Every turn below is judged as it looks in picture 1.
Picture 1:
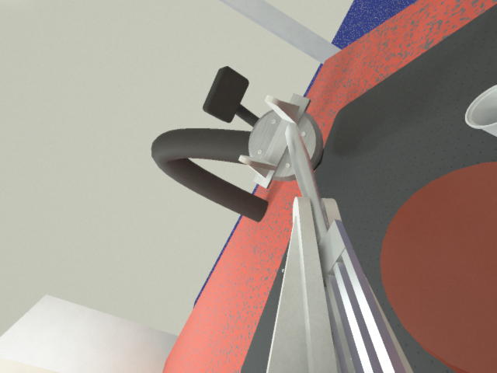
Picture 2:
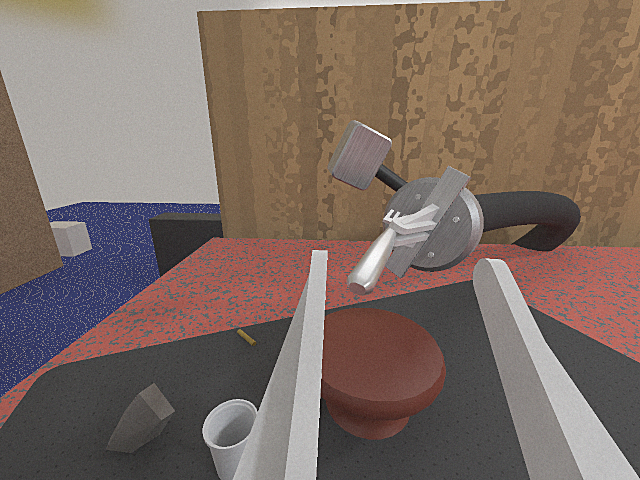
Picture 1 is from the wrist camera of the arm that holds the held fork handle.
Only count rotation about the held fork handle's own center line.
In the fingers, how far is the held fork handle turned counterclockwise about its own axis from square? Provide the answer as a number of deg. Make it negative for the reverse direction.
-10
